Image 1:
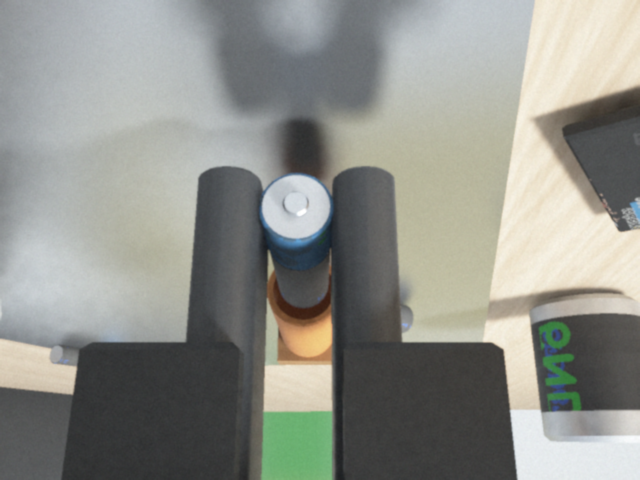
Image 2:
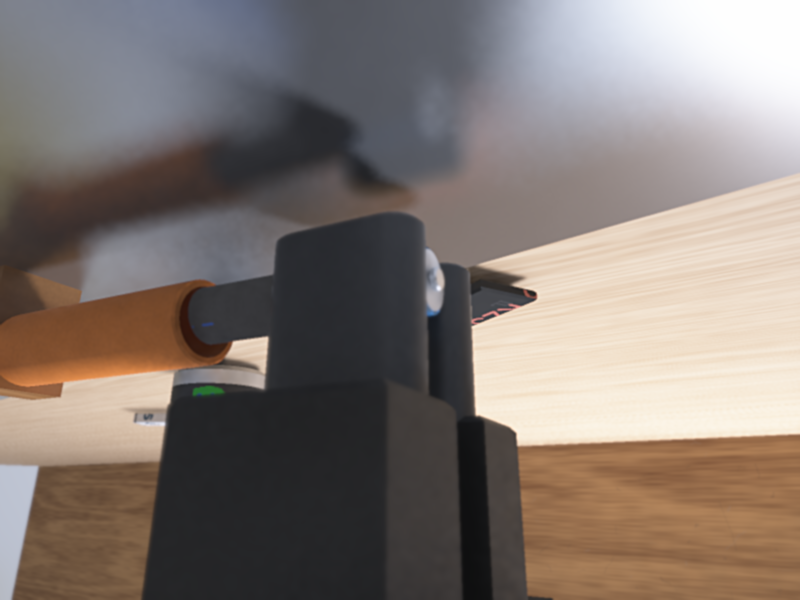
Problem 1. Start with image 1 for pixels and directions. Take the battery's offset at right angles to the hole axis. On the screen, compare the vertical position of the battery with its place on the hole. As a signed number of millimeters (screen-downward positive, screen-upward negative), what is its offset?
-1 mm
